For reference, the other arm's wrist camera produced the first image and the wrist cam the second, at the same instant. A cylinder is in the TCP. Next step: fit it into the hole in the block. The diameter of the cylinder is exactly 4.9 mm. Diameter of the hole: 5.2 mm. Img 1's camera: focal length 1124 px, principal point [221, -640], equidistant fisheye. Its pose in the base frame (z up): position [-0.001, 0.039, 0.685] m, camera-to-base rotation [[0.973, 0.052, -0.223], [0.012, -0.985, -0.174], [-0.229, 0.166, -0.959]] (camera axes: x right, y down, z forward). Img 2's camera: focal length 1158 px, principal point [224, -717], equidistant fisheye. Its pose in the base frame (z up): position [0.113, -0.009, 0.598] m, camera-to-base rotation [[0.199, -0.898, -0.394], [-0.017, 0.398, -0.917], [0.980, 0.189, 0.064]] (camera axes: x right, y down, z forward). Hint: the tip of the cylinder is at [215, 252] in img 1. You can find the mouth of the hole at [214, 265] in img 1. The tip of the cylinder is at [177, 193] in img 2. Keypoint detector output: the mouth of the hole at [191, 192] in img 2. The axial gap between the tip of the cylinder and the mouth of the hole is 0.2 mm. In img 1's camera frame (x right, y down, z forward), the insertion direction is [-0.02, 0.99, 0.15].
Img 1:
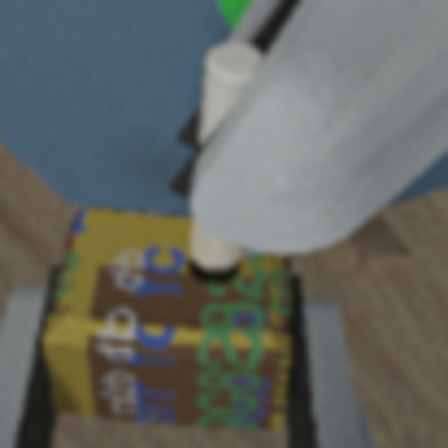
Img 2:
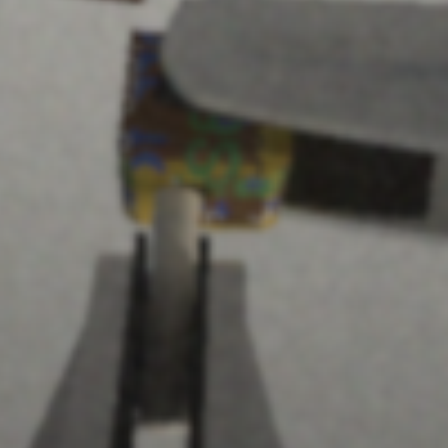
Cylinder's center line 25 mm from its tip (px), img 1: [233, 92]
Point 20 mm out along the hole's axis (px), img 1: [218, 140]
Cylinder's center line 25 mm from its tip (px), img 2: [164, 394]
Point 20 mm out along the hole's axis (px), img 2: [180, 352]
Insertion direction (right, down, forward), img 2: [0.04, -0.39, 0.92]
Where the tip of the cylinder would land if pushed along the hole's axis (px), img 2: [177, 191]
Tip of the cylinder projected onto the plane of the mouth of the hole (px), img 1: [215, 253]

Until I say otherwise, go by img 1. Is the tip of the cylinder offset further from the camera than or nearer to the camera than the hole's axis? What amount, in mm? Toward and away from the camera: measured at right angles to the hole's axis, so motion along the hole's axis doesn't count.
Further, 2 mm

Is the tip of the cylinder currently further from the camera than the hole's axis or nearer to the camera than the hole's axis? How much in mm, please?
Further, 2 mm

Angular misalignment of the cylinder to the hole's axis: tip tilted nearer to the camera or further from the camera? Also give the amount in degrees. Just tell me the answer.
Further, 1°

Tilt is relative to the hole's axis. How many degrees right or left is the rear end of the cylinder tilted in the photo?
3° right.

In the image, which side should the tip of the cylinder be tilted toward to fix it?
Right
